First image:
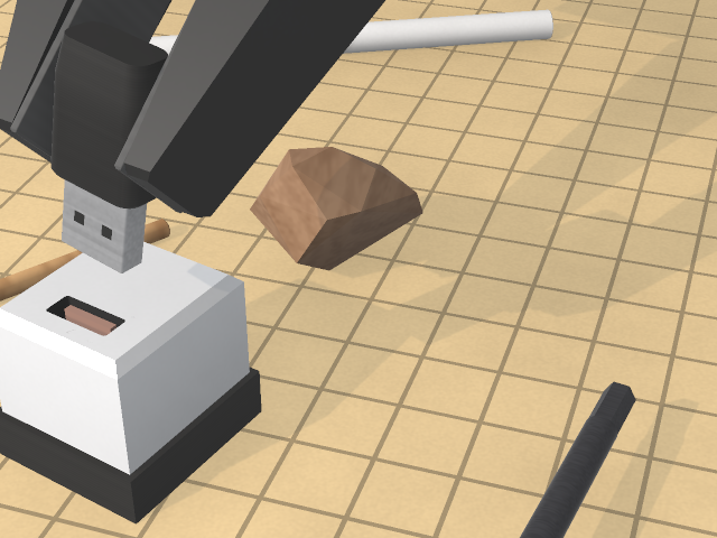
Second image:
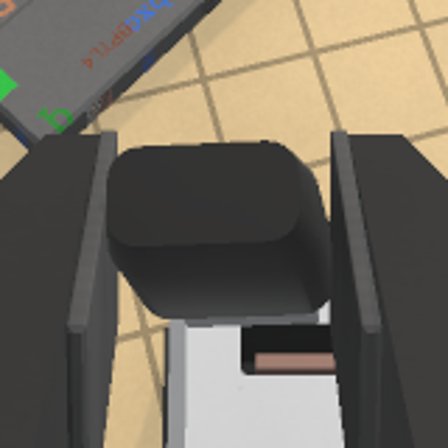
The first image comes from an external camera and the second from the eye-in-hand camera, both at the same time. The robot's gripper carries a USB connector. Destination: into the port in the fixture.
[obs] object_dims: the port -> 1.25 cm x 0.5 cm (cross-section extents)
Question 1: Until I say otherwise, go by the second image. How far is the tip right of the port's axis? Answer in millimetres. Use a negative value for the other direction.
-5.2

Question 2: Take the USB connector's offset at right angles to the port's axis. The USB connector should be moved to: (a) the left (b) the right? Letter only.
b

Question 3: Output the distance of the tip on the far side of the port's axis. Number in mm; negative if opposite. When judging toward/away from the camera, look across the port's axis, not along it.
-0.5

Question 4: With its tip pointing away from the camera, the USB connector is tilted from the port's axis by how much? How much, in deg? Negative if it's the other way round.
7.0
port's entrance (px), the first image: (85, 315)
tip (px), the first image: (101, 252)
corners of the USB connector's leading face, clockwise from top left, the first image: (60, 241), (81, 230), (142, 263), (121, 275)
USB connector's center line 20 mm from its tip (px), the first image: (109, 132)
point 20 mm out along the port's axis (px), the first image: (69, 204)
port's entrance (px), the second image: (305, 348)
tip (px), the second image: (252, 300)
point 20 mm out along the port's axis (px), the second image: (314, 274)
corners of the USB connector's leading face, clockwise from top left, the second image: (187, 277), (318, 272), (319, 323), (187, 328)
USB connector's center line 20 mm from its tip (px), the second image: (225, 241)
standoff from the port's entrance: 13.5 mm
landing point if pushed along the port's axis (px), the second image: (250, 348)
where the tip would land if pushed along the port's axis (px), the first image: (111, 326)
